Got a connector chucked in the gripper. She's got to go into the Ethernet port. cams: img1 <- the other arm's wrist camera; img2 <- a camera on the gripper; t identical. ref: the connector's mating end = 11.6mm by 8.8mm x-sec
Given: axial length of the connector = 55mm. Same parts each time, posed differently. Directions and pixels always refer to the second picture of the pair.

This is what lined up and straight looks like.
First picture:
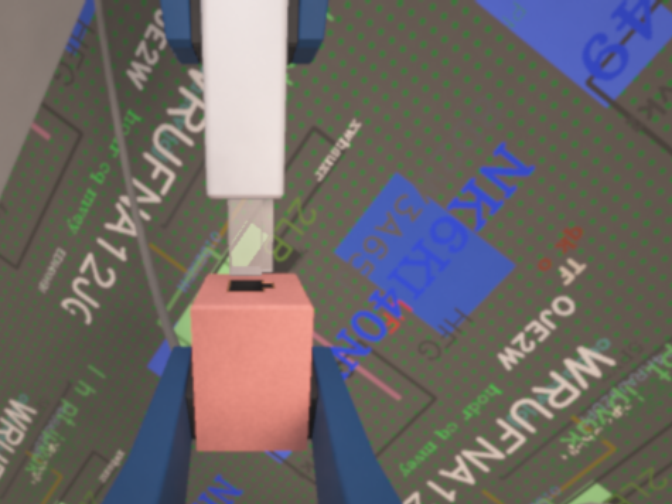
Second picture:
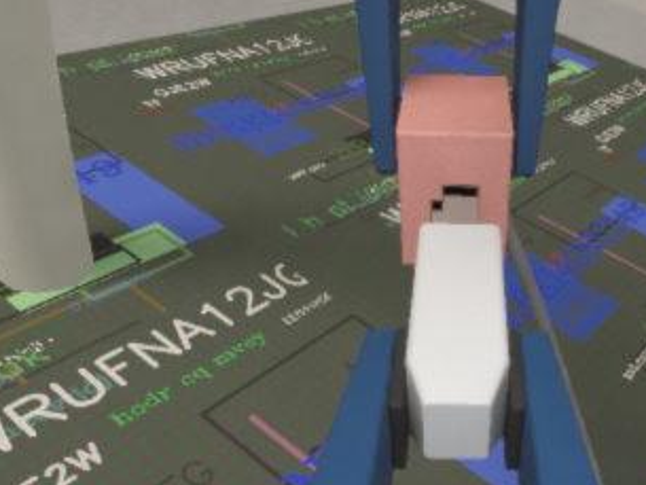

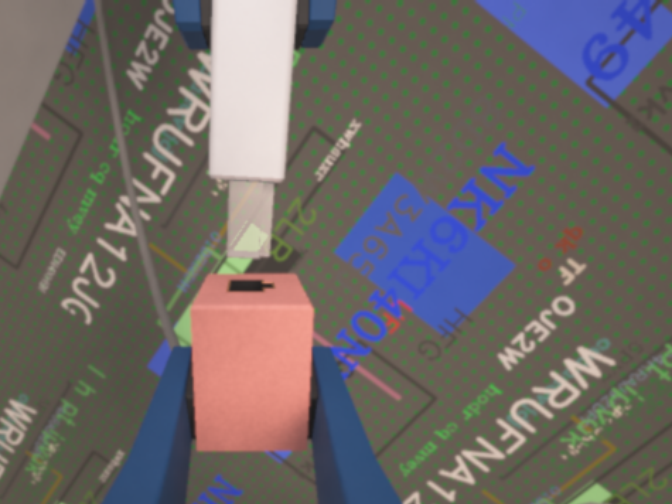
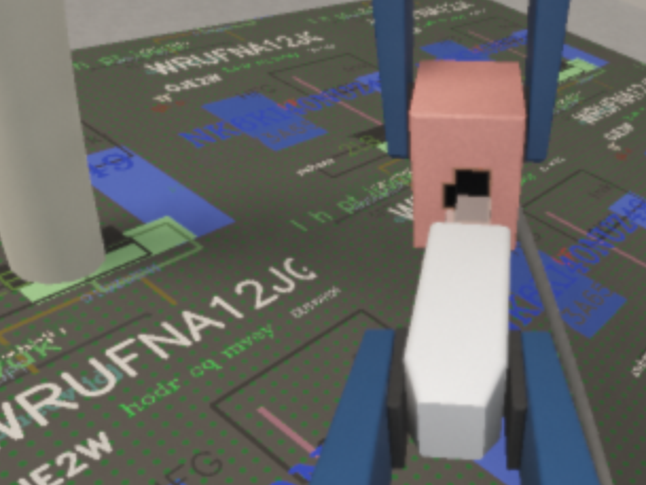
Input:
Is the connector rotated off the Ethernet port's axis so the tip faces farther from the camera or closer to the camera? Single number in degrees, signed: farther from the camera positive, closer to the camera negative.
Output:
0
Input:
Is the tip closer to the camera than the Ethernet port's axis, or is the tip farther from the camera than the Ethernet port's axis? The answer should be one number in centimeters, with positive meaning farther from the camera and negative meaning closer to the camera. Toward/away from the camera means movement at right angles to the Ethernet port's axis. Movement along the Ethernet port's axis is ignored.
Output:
0.21
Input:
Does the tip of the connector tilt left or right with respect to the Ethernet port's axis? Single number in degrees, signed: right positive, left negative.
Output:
3
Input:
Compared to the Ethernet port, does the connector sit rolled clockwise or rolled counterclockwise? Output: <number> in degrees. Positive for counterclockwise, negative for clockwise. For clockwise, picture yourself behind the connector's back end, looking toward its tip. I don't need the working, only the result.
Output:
0
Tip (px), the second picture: [474, 221]
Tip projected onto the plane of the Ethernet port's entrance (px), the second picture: [474, 205]

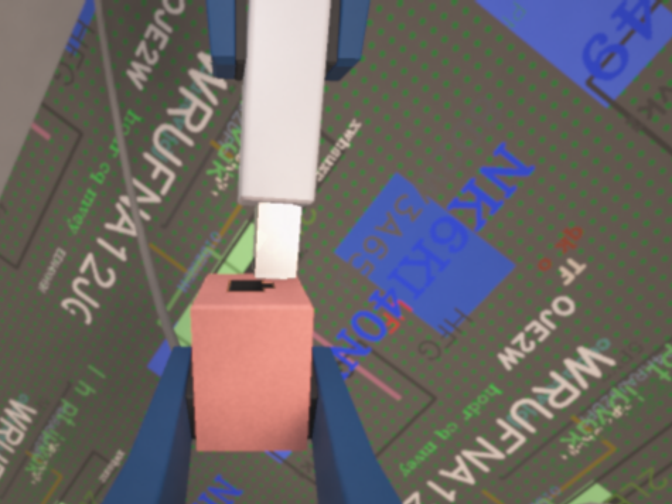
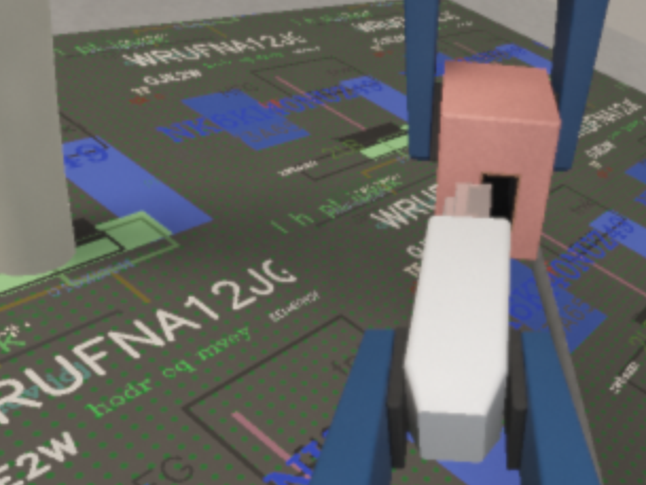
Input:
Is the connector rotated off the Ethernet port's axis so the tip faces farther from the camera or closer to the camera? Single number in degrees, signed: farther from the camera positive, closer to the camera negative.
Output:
-5
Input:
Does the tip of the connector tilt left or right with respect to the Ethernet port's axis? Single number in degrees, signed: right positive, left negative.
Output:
4
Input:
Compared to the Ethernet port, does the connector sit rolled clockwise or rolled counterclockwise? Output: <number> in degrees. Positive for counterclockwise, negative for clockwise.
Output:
4
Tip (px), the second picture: [473, 208]
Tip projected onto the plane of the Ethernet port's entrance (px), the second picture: [473, 203]

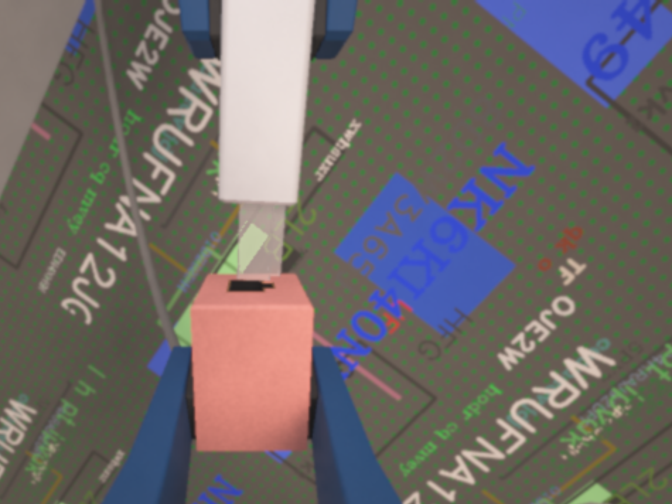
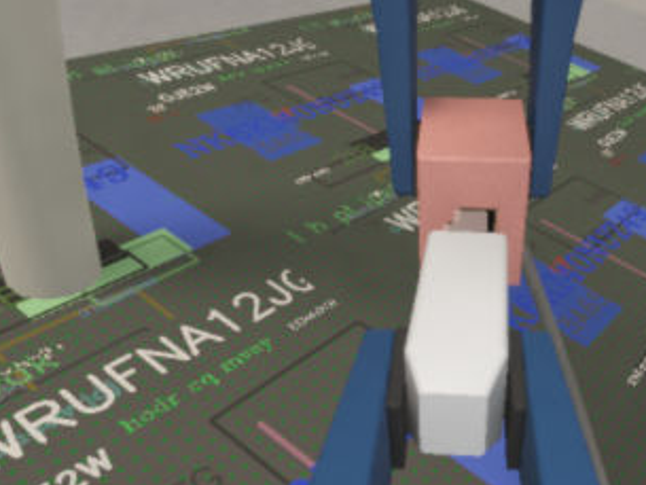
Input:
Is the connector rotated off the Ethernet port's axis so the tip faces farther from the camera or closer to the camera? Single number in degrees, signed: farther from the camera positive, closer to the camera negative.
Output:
5
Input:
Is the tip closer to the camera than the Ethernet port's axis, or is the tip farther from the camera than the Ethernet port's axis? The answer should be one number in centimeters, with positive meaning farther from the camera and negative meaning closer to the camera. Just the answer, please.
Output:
-0.17
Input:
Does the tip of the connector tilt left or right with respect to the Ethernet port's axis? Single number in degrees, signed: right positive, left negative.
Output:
3
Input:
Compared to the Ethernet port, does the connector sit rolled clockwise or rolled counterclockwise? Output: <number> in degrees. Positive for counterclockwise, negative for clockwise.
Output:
0
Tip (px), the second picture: [470, 235]
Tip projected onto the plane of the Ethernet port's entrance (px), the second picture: [470, 227]

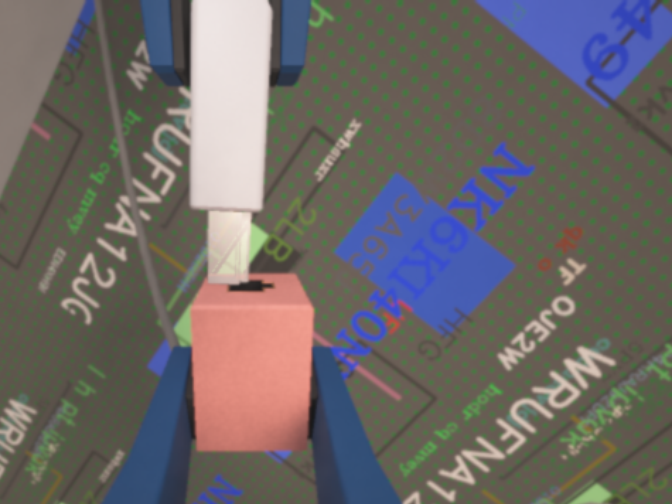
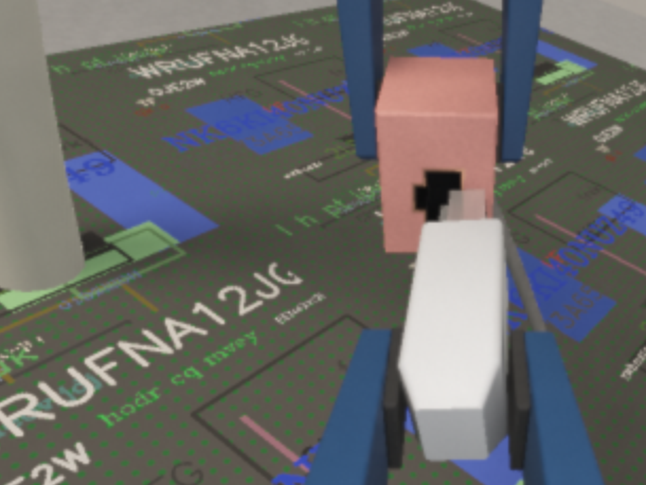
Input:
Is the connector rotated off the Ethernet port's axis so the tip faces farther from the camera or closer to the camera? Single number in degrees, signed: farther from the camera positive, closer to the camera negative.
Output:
-3
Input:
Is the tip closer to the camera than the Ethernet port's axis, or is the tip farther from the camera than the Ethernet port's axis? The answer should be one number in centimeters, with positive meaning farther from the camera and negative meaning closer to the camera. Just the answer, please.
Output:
0.31
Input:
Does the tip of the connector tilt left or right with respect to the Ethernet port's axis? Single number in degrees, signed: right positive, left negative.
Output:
3
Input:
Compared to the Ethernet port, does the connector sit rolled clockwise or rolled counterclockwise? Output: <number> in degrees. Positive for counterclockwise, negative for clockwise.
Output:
7
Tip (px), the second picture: [470, 214]
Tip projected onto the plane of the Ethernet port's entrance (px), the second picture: [470, 213]

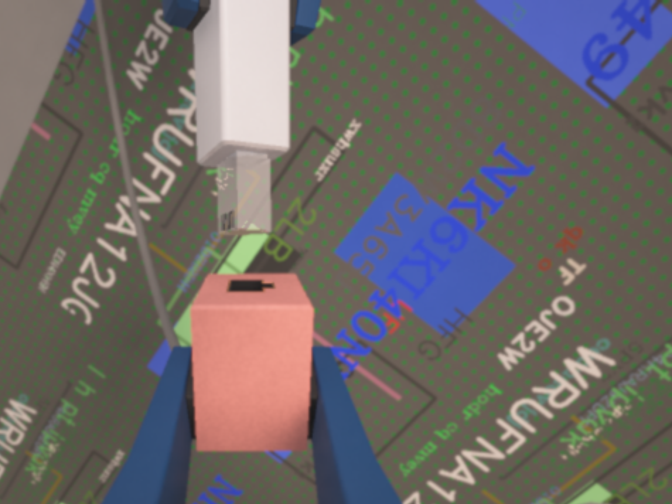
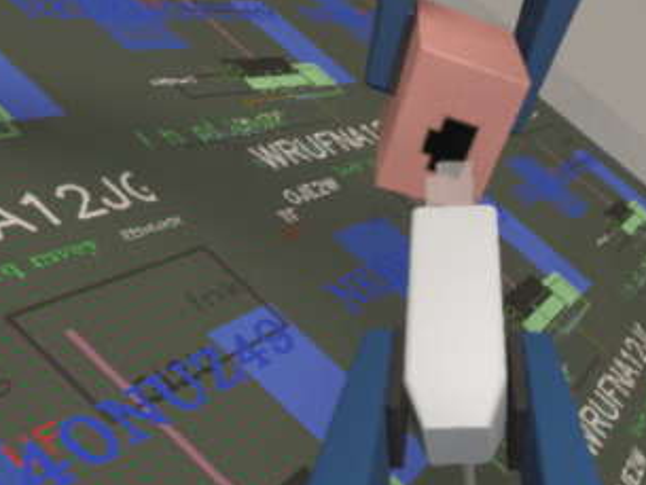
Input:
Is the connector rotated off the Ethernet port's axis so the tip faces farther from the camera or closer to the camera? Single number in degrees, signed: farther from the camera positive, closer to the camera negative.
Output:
-11
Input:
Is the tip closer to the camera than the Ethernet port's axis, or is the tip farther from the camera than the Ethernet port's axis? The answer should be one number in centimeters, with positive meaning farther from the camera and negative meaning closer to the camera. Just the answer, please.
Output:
0.20
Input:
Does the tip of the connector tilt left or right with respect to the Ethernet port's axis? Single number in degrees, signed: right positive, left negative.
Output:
4
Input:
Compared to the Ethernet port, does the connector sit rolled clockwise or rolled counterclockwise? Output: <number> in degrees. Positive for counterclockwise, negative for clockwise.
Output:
24
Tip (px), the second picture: [456, 185]
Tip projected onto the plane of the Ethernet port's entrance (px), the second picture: [452, 157]
